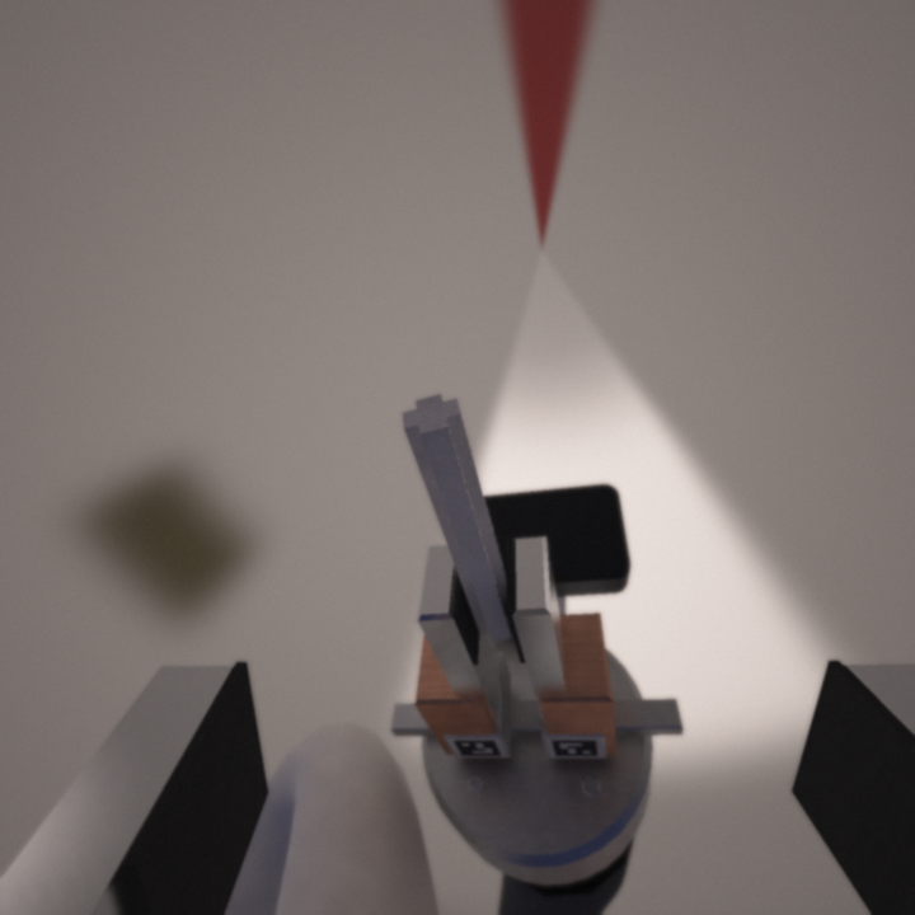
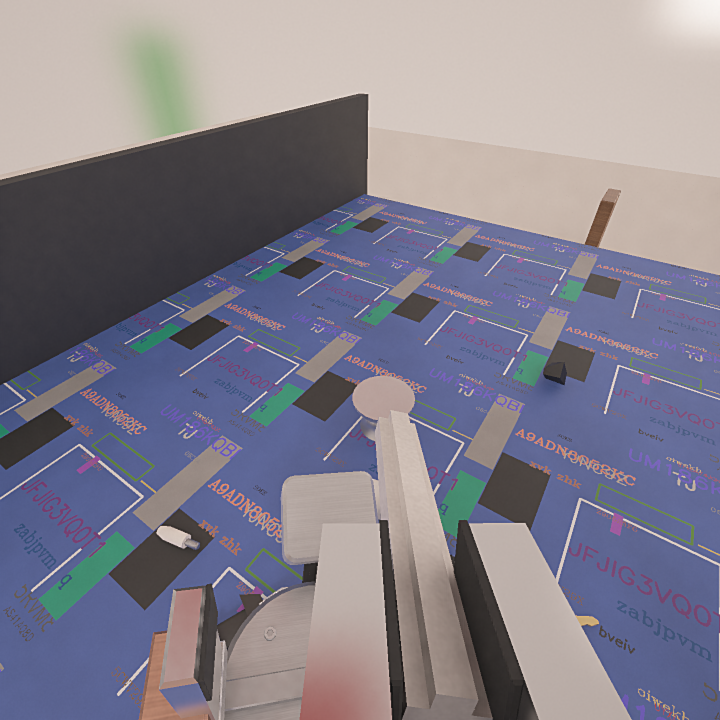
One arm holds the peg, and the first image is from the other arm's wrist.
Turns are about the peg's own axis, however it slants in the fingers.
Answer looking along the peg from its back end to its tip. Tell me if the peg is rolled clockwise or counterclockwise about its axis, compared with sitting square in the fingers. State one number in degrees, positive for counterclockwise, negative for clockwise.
-12
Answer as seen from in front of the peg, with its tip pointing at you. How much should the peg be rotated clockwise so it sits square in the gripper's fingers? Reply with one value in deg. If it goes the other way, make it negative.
12
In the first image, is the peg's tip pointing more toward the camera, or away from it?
toward
